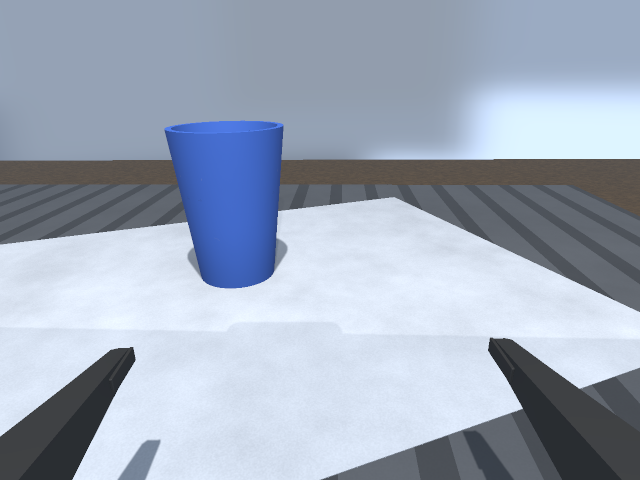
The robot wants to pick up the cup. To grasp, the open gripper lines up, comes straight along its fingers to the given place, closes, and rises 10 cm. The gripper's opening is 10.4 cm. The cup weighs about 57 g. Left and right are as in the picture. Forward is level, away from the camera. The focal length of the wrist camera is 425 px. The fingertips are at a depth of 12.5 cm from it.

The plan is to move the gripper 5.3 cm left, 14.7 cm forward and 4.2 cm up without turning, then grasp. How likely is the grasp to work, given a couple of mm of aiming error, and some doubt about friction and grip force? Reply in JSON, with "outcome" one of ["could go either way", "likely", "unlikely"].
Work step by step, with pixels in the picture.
Open fingertips: (134, 139) and (314, 136)
Their height above the table: 8.8 cm
Way in: clear.
The fingers overlap it by 3.0 cm from their tips.
Width at the pads: 6.5 cm
Once gripped, the pads press on it about 5° from head-on.
Weight: about 57 g
Center of mass: (232, 206)
The pads can hold that.
Answer: {"outcome": "likely"}

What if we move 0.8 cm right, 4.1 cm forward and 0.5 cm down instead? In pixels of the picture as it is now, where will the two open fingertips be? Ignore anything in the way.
(200, 299) and (468, 293)

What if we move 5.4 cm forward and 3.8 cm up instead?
(176, 183) and (449, 178)
